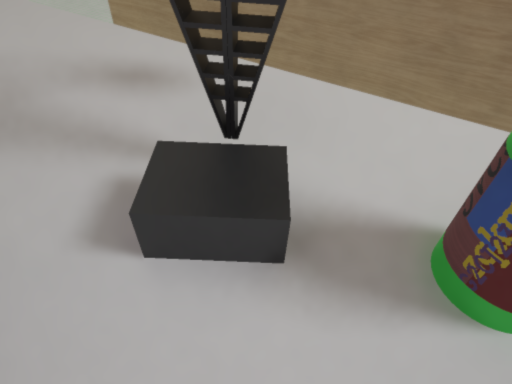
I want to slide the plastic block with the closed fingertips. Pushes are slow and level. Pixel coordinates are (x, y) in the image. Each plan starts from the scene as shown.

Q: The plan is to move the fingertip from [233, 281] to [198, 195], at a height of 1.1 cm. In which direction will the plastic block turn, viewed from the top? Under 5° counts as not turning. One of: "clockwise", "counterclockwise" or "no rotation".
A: clockwise

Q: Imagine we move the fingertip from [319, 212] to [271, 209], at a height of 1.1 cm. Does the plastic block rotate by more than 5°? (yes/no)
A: no
